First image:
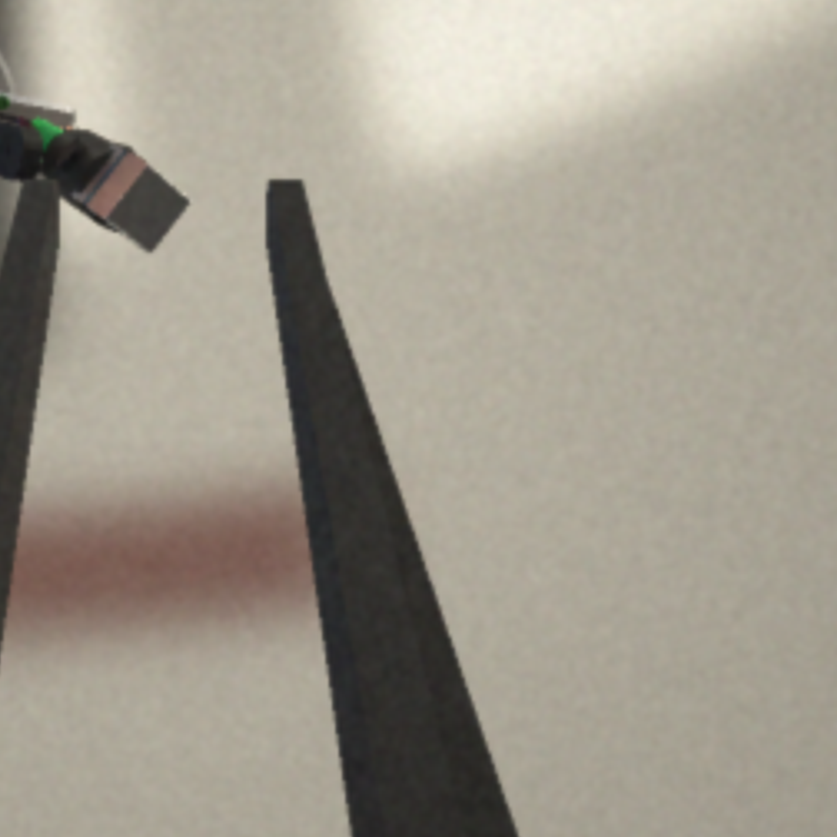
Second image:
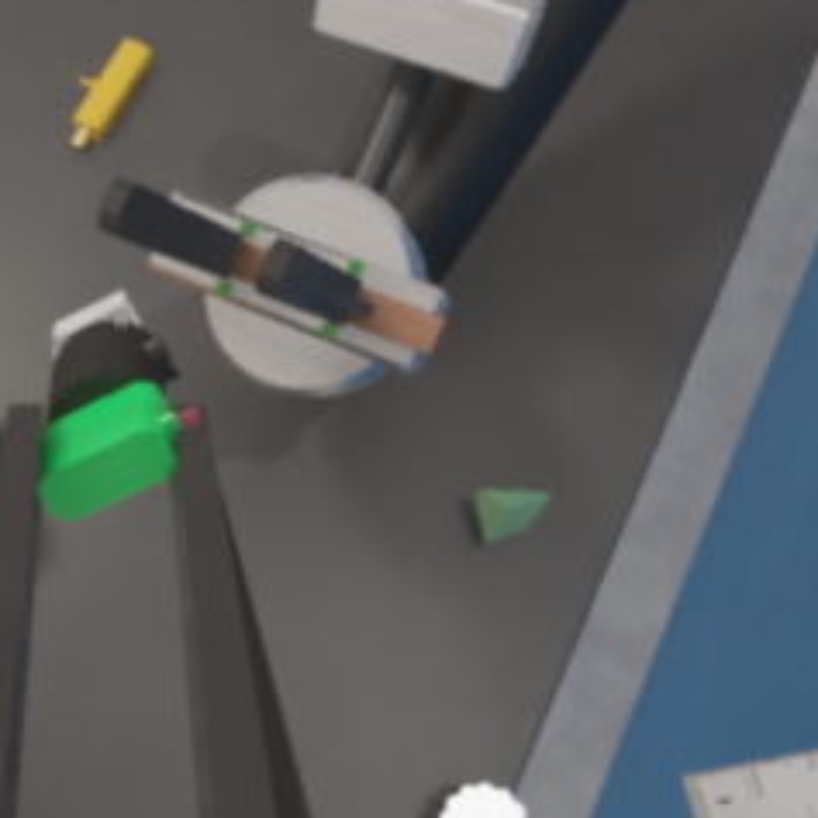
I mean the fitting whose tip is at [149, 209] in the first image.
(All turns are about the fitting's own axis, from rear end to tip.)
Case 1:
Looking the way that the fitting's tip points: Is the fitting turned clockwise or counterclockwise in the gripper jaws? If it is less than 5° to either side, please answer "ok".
Counterclockwise

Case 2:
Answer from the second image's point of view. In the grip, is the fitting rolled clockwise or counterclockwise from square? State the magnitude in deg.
Counterclockwise, 27.8°

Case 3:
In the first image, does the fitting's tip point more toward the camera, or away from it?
Toward

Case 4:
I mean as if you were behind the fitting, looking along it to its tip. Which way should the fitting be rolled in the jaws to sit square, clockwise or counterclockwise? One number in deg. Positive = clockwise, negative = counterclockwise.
27.8
